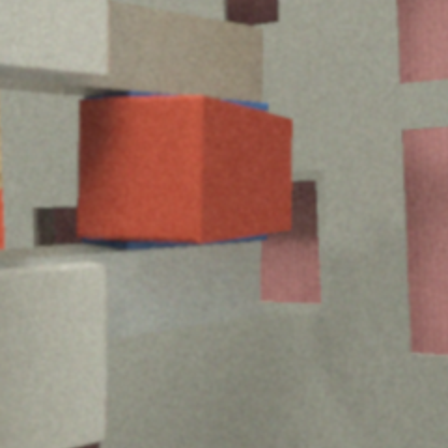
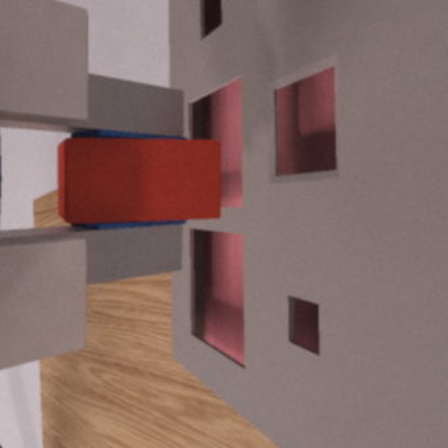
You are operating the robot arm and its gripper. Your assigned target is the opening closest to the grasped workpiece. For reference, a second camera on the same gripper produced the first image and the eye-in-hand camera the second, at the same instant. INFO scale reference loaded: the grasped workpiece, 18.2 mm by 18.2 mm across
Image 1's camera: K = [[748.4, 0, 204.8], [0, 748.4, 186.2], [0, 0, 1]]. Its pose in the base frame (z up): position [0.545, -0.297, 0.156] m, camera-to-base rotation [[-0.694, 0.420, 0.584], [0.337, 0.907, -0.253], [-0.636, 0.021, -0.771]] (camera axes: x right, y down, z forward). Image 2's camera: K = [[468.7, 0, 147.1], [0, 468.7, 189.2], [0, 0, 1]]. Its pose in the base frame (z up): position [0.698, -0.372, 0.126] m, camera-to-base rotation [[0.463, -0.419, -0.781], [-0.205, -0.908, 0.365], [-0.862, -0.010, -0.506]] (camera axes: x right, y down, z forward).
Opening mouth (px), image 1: [259, 242]
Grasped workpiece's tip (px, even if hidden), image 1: [241, 173]
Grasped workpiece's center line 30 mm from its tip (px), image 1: [157, 169]
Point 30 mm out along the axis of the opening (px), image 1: [188, 256]
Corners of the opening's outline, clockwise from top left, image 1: [204, 184], [315, 179], [320, 304], [208, 300]
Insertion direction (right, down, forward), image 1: [0.46, -0.01, 0.89]
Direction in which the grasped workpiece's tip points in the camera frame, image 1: [0.42, 0.00, 0.91]
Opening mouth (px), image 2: [299, 125]
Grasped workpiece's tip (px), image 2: [206, 179]
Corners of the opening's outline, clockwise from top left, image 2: [271, 89], [331, 64], [333, 170], [273, 176]
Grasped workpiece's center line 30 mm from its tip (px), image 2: [86, 180]
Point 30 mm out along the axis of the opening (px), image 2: [190, 119]
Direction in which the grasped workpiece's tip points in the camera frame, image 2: [0.96, -0.01, 0.27]
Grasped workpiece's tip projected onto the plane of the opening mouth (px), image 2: [284, 180]
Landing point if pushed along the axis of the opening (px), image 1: [289, 174]
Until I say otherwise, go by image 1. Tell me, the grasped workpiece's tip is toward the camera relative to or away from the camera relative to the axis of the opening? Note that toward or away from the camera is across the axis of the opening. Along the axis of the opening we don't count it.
Toward
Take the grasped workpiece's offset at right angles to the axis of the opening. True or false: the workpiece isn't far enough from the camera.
True
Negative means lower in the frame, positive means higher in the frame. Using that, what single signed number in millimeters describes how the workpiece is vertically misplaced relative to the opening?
+12.9 mm
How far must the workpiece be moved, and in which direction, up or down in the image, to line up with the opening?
12.9 mm down
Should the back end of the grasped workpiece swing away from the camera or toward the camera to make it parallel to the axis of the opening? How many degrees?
Away, 3 deg
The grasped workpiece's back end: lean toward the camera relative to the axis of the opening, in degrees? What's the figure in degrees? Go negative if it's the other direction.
+3
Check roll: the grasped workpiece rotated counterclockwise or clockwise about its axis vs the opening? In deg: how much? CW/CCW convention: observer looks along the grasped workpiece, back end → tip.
Clockwise, 3 deg
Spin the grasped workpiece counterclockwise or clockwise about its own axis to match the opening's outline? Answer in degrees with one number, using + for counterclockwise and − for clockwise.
+3
